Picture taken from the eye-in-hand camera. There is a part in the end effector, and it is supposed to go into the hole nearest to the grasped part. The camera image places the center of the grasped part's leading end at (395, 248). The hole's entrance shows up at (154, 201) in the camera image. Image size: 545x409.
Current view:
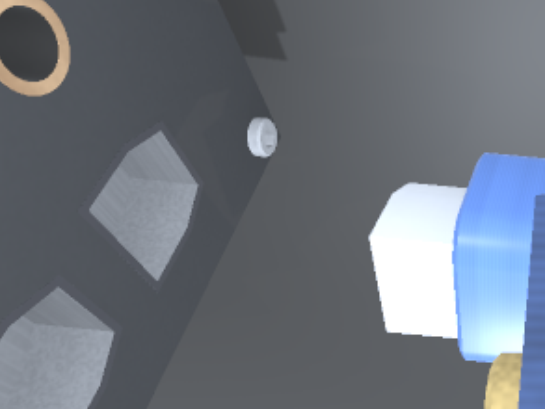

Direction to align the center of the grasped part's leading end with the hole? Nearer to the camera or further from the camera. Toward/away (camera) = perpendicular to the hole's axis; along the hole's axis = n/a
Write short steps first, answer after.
Leading end at (395, 248), hole at (154, 201)
Gap along the axis ≈ 30.8 mm
Pushed straight in, it lands at (130, 219)
Its miss has a component of 21.8 px nearer to the camera
Scale that way ≈ 5.9 px/mm
Offset = 21.8 / 5.9 = 3.7 mm
=> further
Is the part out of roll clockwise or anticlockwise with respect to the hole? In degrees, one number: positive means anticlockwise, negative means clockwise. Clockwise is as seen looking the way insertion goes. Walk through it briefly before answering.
Across its leading end, its midline runs from (387, 199) to (402, 292)
Matched to the hole, that would run from (382, 211) to (406, 279)
So it's rolled about 17° clockwise
=> -17
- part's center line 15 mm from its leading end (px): (521, 260)
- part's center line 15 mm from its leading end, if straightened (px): (521, 262)
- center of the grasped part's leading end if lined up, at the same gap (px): (406, 229)
